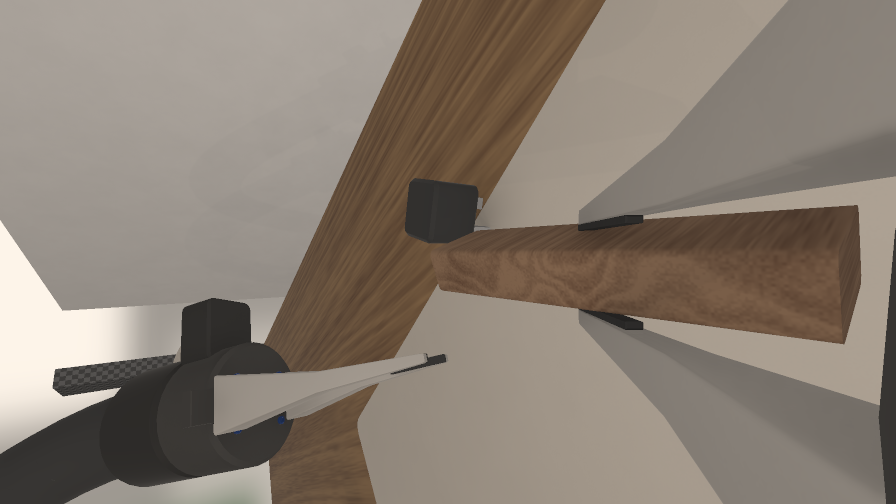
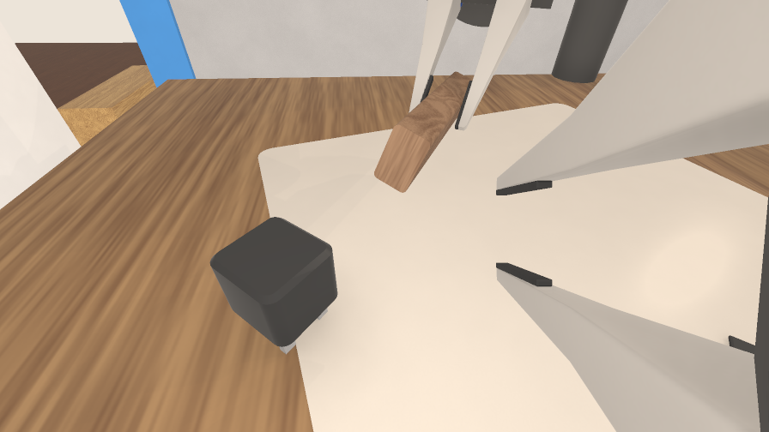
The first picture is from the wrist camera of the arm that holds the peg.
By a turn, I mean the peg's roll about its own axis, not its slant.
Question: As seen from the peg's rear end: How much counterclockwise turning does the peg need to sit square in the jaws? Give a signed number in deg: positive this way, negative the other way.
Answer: -20
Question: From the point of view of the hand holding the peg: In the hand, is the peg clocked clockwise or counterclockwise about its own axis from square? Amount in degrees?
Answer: counterclockwise, 20 degrees
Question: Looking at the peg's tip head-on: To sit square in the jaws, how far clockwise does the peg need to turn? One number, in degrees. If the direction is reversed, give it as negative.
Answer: -20
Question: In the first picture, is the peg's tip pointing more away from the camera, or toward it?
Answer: away
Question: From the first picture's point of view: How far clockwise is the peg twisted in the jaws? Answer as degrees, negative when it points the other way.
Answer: -20
